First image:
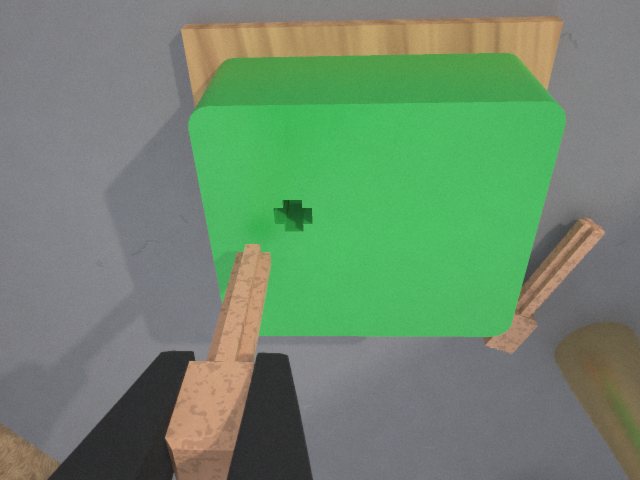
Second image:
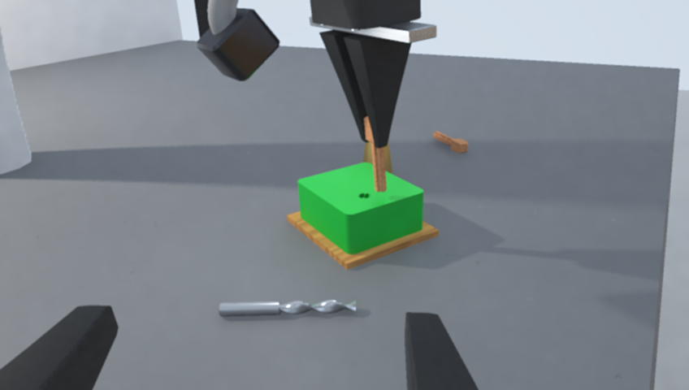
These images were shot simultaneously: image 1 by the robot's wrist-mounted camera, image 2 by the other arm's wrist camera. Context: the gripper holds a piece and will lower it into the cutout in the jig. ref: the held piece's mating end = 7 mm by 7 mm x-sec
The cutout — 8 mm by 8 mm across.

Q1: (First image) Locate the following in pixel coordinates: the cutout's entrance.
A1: [293, 216]
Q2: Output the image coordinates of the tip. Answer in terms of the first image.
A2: [254, 256]
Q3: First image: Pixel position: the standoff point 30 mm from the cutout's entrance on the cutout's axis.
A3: [279, 319]
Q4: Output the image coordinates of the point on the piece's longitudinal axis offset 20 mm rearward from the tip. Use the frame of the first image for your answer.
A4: [239, 320]
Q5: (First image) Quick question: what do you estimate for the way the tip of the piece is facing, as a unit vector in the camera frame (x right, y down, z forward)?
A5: [0.03, -0.54, 0.84]
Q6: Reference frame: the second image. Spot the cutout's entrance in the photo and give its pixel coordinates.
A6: [364, 195]
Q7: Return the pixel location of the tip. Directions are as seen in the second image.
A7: [380, 190]
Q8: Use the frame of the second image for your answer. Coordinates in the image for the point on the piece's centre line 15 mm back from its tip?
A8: [379, 168]
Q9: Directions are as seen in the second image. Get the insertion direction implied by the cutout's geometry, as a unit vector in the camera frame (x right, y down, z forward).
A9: [0.03, 0.91, 0.41]
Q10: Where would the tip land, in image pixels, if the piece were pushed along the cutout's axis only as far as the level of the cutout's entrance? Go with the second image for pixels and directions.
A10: [380, 197]
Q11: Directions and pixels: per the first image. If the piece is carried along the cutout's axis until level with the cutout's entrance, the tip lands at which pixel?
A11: [257, 243]
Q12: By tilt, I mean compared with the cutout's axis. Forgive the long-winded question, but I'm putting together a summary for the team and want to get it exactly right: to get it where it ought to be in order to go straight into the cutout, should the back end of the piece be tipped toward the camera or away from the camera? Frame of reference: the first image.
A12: Away
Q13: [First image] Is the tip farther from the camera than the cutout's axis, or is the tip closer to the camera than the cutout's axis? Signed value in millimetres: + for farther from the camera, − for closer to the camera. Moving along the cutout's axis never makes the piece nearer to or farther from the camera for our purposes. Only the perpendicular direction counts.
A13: 8.7
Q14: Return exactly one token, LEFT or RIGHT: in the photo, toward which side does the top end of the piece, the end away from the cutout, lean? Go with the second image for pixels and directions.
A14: LEFT
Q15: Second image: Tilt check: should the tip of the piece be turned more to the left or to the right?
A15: left
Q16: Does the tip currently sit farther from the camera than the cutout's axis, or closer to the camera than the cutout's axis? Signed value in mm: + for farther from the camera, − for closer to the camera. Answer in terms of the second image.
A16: -2.8
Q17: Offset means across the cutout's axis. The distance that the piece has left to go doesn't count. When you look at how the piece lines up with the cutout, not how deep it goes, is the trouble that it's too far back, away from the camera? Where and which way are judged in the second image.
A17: No
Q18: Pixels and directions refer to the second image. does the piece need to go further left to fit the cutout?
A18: yes
